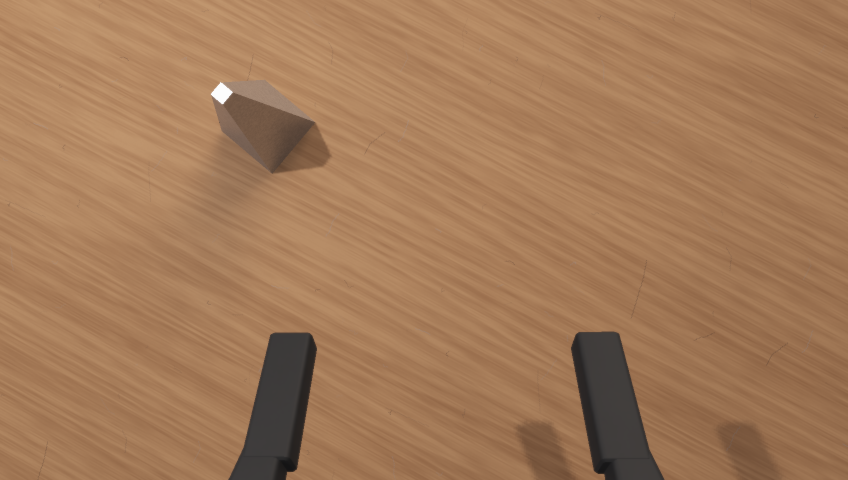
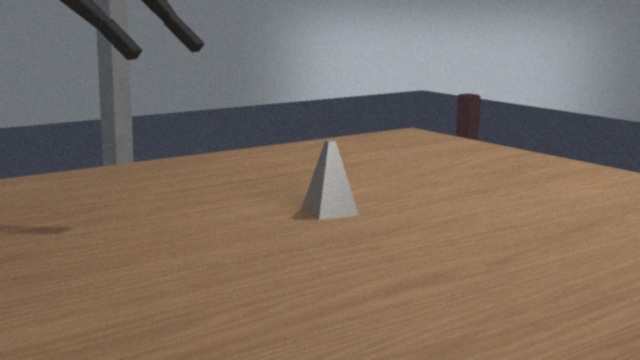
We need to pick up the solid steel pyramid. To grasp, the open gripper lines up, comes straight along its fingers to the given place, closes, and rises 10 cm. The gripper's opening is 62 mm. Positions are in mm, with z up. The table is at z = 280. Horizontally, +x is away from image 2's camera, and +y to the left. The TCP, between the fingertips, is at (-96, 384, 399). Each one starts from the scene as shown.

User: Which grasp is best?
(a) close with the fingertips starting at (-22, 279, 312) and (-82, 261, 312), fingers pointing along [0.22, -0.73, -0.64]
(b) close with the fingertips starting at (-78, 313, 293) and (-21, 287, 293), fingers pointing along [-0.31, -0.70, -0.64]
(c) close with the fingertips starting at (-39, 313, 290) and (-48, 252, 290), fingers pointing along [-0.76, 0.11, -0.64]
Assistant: (a)

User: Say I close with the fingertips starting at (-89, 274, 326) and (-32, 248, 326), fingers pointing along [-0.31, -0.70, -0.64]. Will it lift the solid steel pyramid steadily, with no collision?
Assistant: No.

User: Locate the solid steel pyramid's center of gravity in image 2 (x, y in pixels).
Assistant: (329, 191)

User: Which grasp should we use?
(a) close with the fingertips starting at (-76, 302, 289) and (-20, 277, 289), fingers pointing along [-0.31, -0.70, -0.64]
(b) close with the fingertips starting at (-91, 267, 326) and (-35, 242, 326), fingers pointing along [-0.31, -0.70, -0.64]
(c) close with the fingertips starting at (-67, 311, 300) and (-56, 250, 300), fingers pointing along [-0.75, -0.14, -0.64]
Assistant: (c)

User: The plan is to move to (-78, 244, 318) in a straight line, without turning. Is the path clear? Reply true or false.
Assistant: true

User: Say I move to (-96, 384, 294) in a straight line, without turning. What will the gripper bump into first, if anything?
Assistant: Nothing

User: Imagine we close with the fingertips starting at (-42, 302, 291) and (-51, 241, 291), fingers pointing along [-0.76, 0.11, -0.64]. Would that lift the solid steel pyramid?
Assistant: No

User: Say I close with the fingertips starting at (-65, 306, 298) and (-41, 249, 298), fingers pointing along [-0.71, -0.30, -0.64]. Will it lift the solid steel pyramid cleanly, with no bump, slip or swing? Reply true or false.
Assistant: true

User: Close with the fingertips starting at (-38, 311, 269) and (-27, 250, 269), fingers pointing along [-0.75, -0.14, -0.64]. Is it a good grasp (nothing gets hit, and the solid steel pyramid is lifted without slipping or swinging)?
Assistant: No

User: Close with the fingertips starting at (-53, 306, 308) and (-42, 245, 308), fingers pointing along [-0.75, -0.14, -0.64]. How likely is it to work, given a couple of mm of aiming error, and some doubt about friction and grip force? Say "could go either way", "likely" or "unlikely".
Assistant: could go either way
